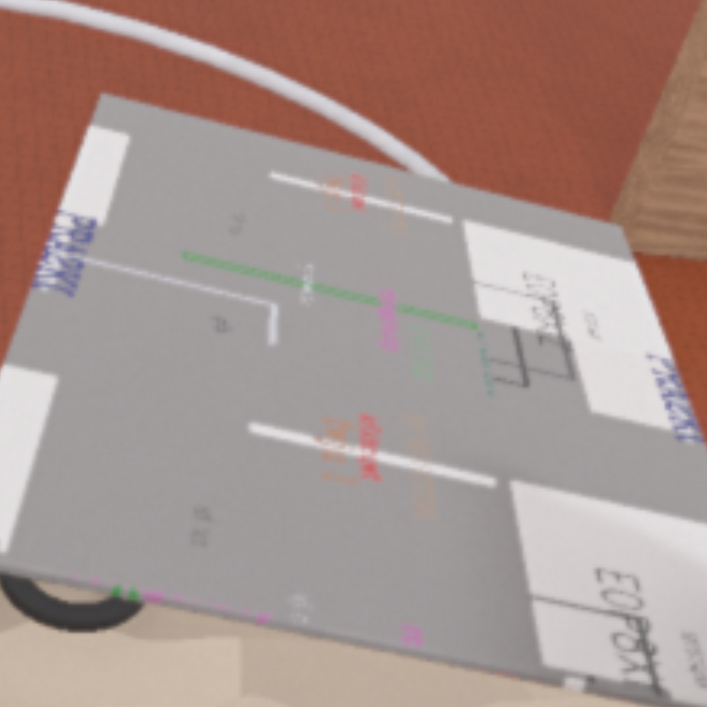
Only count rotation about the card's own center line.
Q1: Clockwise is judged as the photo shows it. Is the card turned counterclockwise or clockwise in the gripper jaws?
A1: clockwise
